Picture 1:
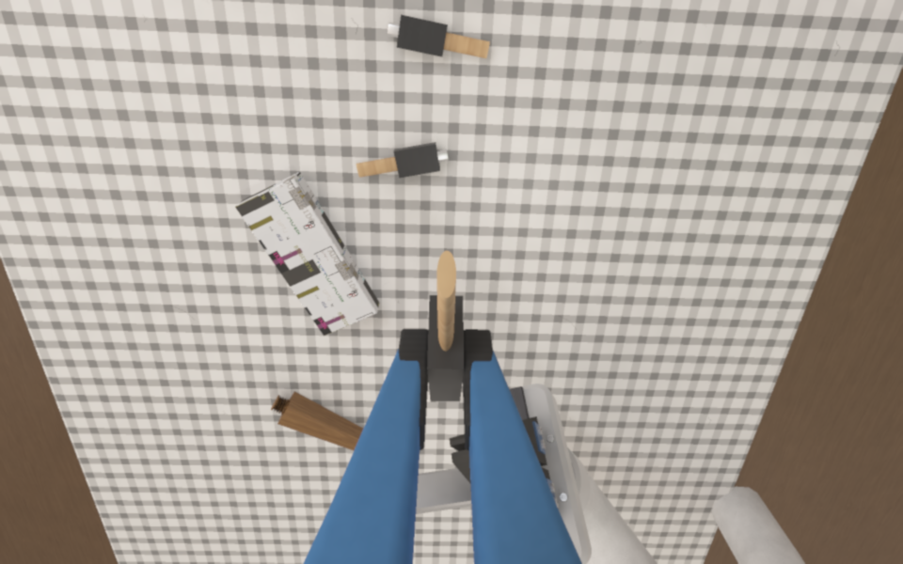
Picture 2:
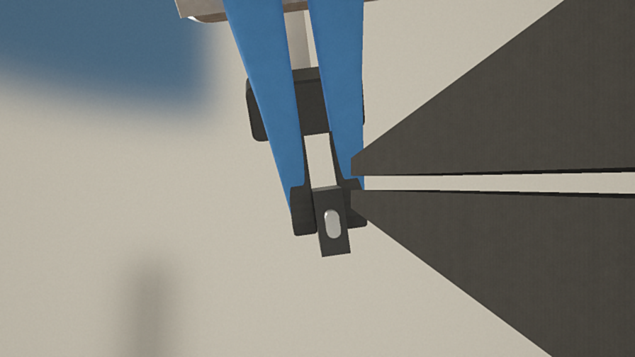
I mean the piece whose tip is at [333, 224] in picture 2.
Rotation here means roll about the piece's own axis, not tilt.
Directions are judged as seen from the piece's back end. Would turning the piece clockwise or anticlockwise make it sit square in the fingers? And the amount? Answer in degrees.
0 degrees
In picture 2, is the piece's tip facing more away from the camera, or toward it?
toward
